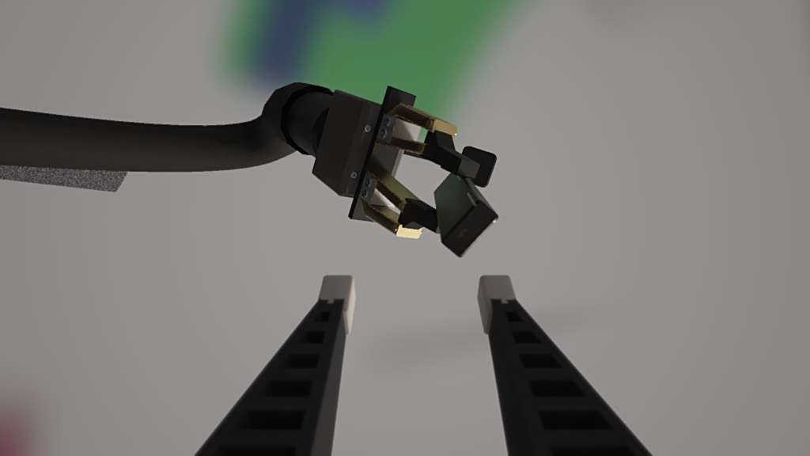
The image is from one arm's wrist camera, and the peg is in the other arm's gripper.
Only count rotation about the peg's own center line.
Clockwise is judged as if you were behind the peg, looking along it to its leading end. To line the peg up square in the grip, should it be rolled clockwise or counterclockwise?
clockwise
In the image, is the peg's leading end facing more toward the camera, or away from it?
toward
